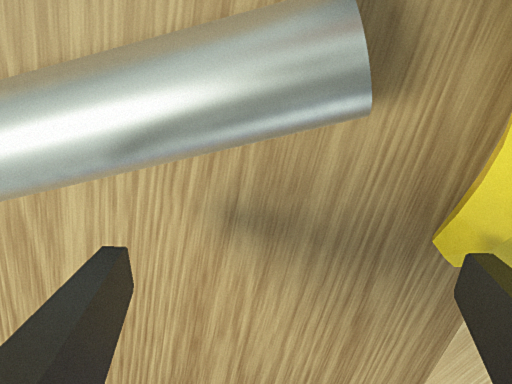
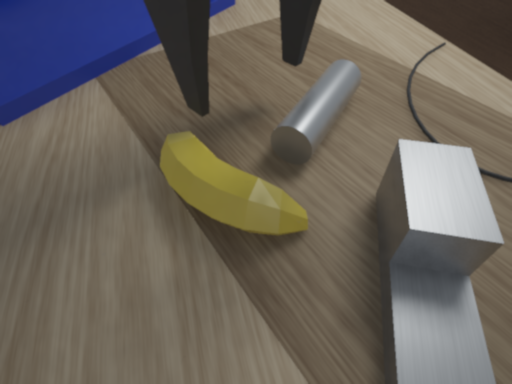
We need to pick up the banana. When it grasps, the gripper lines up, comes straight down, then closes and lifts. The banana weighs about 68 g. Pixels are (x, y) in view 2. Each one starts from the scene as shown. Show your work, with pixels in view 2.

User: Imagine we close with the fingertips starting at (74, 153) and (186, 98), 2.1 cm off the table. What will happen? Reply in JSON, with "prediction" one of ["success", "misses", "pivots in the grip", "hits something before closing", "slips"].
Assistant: Way in: clear.
Between the pads: nothing. They close 2.0 cm to the side of it.
Answer: {"prediction": "misses"}

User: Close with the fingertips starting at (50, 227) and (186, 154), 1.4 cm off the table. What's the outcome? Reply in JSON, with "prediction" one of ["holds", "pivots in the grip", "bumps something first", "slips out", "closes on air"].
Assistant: Way in: a finger hits the banana at (187, 141).
Answer: {"prediction": "bumps something first"}
